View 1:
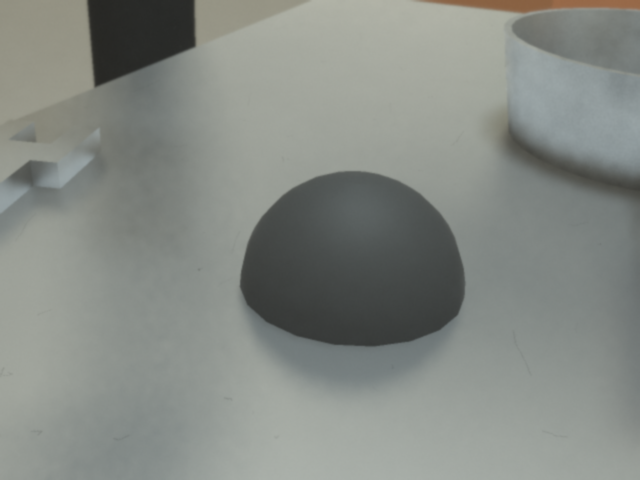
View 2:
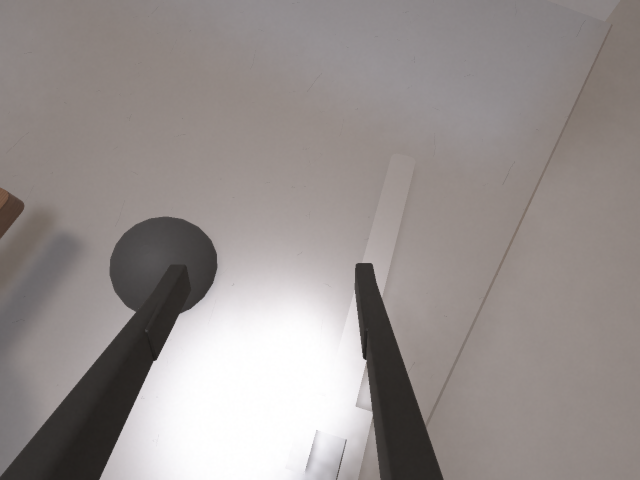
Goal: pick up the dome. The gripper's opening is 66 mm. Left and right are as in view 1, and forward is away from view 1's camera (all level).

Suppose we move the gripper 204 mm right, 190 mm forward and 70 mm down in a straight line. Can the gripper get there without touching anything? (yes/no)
no
